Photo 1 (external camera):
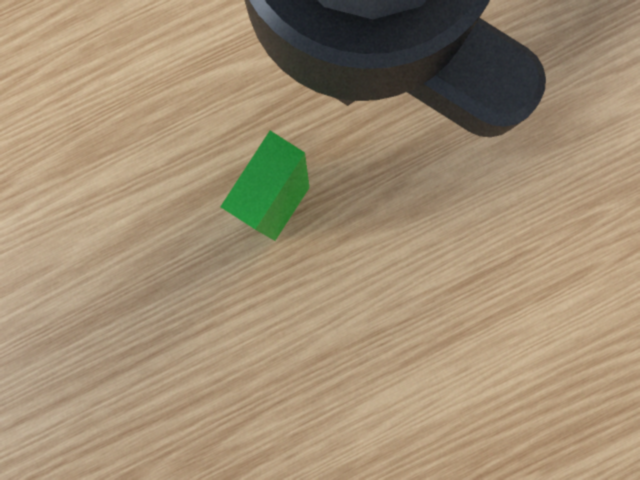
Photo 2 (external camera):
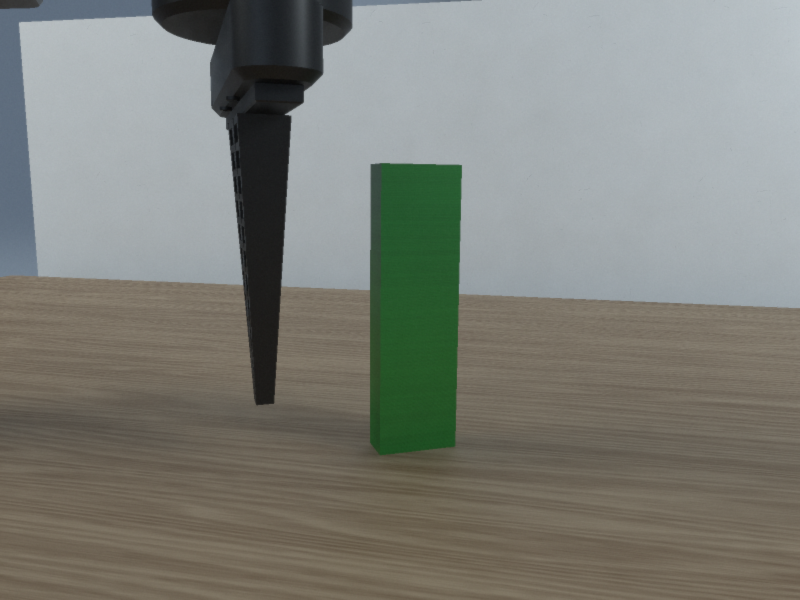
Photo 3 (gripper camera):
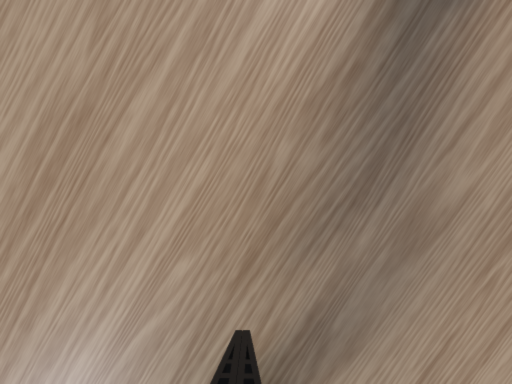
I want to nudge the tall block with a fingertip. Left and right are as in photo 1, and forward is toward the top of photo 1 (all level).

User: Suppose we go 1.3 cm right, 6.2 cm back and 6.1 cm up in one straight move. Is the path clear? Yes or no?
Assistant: Yes
